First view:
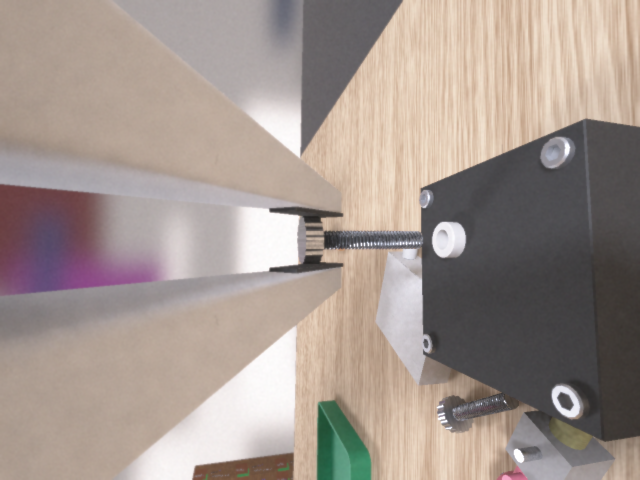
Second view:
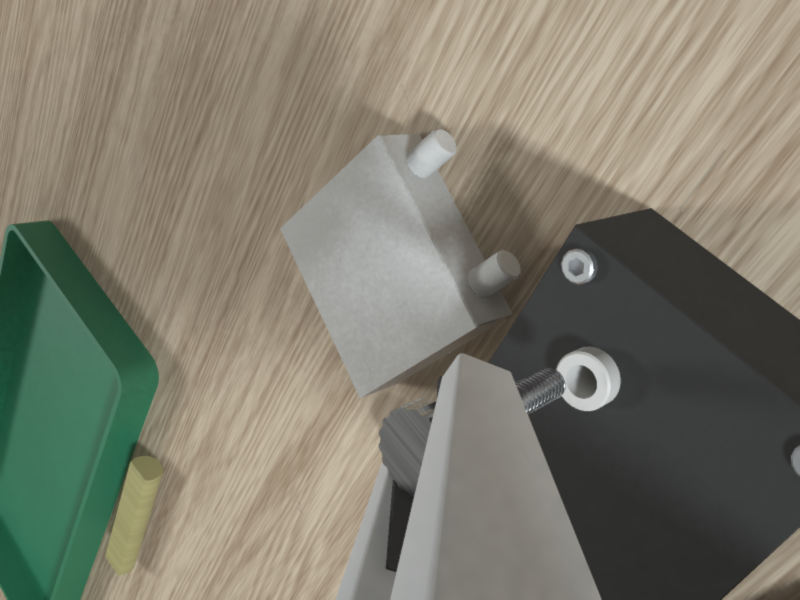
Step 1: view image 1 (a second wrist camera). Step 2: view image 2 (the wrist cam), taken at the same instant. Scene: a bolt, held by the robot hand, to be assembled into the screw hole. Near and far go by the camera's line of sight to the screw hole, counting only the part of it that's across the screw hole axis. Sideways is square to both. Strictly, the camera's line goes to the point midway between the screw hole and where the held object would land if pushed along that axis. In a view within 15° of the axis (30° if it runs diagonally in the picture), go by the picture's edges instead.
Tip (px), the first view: [418, 240]
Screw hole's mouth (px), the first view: [442, 239]
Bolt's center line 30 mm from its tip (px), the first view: [329, 240]
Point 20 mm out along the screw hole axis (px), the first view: [385, 237]
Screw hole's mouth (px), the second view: [581, 381]
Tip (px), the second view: [552, 382]
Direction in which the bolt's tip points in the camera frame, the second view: [0.67, -0.20, 0.72]
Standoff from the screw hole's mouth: 7.0 mm
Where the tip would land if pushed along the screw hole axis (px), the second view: [571, 373]
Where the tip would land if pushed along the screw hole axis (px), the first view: [437, 240]
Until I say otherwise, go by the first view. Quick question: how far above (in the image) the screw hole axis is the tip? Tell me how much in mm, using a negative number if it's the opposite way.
-0.4
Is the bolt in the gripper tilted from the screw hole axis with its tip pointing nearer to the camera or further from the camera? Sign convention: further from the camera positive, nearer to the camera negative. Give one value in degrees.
0
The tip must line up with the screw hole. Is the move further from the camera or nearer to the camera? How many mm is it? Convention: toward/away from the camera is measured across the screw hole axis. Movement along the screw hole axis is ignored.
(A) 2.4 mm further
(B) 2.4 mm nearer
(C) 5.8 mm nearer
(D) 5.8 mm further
B
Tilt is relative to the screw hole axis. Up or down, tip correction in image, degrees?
Down 2°
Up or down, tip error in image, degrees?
Up 2°
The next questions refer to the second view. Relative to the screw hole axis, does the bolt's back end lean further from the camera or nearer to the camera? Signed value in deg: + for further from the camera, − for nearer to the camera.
1
